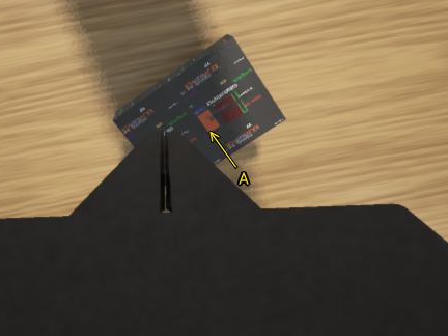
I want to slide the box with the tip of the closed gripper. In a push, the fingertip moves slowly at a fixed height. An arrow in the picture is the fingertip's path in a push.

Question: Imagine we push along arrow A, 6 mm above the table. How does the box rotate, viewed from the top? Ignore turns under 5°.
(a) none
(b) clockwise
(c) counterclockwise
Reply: a

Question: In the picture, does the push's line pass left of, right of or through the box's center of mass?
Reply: Through it

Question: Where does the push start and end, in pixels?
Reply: From (235, 167) to (210, 132)
